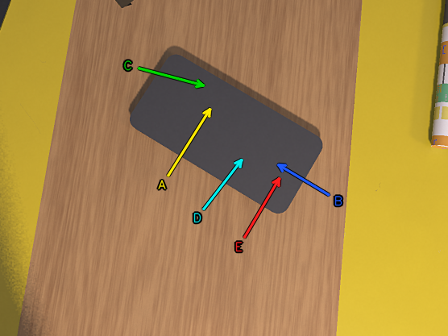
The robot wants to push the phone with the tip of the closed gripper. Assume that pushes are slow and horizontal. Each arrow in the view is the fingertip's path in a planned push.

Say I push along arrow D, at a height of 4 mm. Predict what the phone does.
It slides, and turns counterclockwise by about 20° (seen from above).
